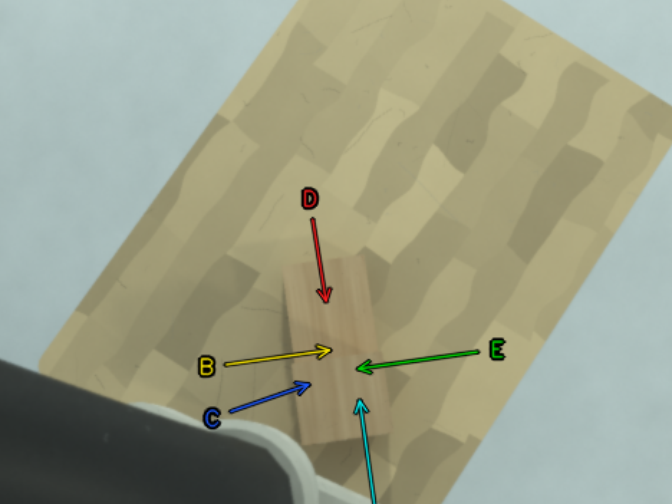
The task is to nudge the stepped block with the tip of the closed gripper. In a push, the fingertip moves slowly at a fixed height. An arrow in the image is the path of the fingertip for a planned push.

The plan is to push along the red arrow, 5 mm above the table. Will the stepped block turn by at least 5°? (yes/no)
no
